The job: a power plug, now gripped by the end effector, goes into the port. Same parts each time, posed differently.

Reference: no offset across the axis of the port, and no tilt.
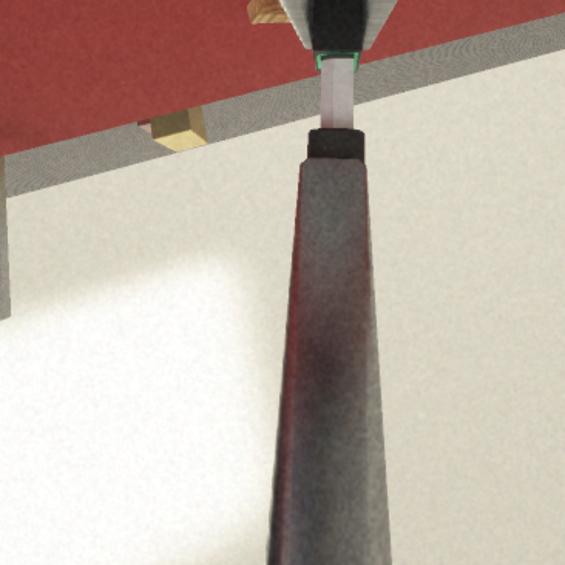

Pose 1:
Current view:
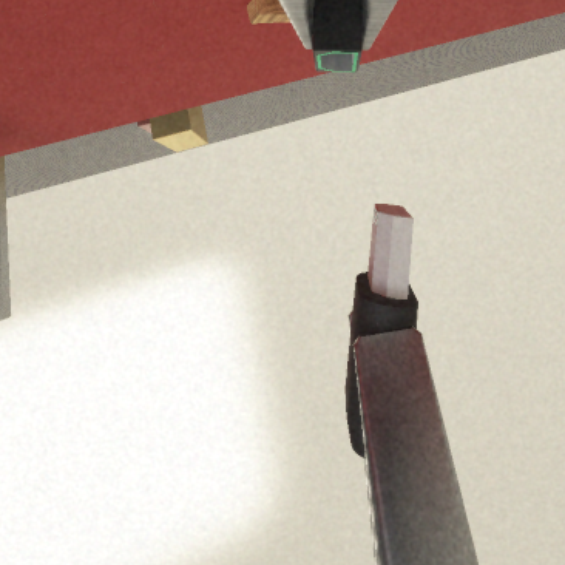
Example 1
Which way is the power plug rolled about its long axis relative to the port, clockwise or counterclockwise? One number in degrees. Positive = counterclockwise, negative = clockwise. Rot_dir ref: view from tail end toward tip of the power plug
-1

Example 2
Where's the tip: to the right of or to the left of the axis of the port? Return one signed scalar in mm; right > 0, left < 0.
14.1
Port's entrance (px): [337, 62]
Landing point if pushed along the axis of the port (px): [388, 67]
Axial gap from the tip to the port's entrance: 37.0 mm

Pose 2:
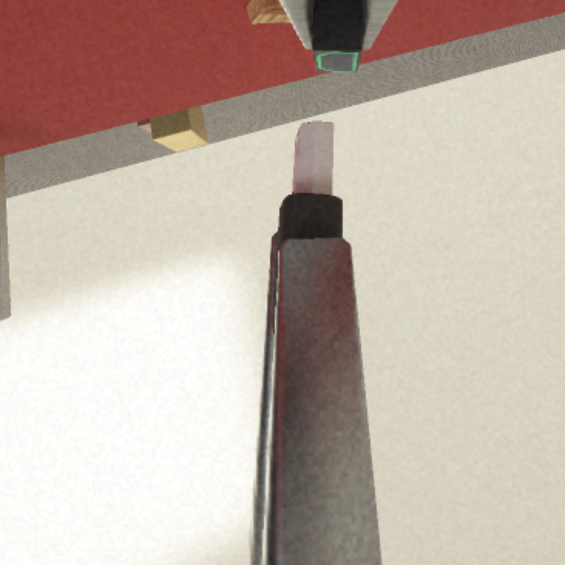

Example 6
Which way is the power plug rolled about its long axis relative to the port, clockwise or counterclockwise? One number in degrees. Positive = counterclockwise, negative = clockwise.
-10

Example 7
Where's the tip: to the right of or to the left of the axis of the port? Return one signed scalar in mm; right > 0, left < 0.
-6.1
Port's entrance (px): [337, 62]
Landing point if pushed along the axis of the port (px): [314, 65]
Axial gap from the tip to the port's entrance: 18.1 mm

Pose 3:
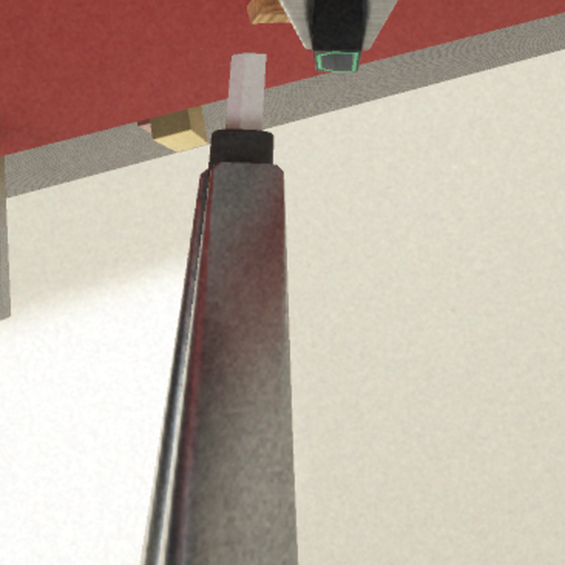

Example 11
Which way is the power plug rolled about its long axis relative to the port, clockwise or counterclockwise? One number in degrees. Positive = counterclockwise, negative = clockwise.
-9

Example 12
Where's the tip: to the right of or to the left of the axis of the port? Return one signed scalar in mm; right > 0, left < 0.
-22.9
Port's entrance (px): [337, 62]
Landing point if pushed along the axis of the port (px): [249, 50]
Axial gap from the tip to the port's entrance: 3.1 mm

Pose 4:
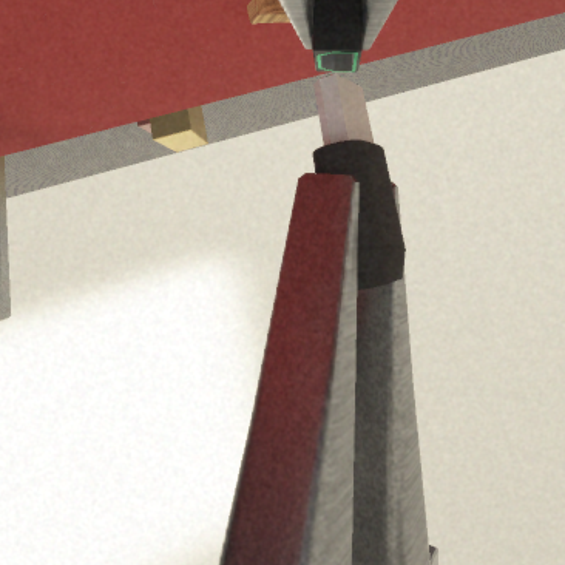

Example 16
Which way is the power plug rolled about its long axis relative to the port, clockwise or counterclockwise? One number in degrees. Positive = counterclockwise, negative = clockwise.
25

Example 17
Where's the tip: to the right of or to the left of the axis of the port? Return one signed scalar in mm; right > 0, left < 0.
-0.1
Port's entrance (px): [337, 62]
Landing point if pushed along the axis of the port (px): [336, 67]
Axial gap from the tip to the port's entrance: 4.8 mm

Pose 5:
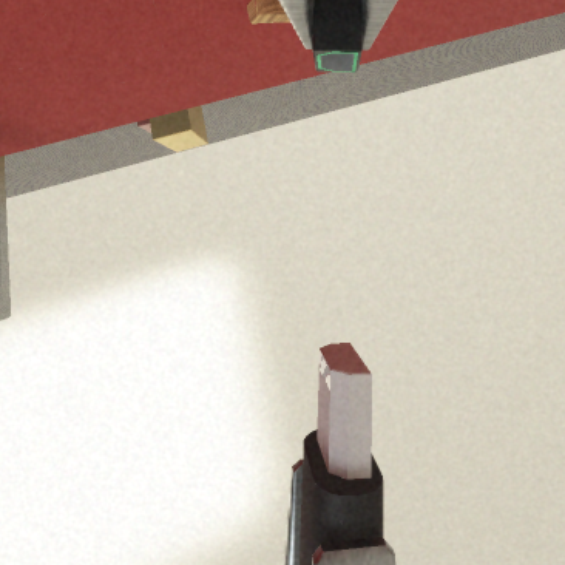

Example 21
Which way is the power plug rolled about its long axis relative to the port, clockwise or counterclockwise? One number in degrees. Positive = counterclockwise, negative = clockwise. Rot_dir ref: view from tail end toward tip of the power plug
-12

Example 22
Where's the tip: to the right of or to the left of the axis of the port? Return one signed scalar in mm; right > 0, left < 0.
1.9
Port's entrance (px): [337, 62]
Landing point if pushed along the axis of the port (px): [344, 61]
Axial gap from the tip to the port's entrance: 67.6 mm

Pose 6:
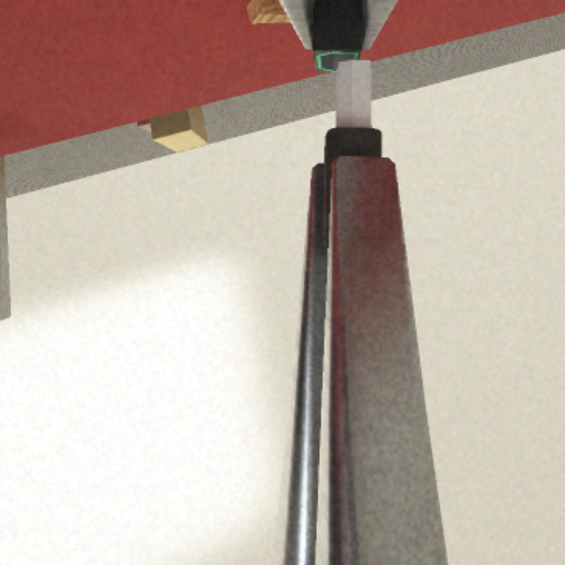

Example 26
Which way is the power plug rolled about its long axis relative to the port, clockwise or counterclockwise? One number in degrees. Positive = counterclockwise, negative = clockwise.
-4

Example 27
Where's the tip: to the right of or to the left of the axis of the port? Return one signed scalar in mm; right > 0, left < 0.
4.1
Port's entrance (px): [337, 62]
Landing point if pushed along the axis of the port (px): [352, 66]
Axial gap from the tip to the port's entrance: 0.2 mm

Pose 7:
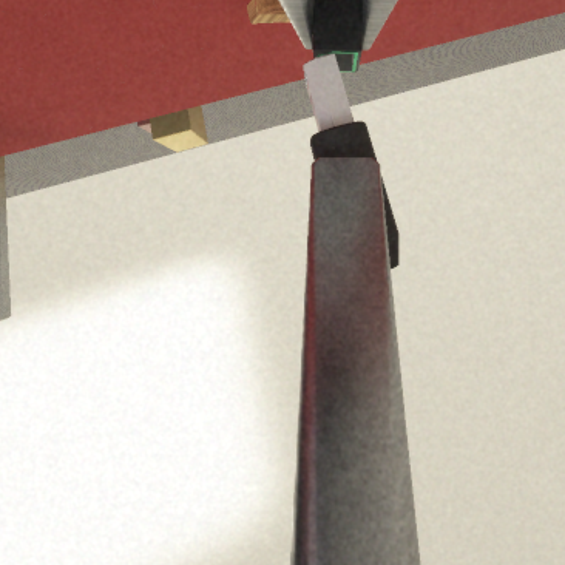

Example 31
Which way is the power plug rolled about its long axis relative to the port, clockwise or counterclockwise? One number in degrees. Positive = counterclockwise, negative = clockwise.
-3

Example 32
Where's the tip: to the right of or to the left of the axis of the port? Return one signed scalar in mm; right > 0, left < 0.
-5.0
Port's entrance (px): [337, 62]
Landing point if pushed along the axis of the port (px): [318, 60]
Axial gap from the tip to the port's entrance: 1.9 mm
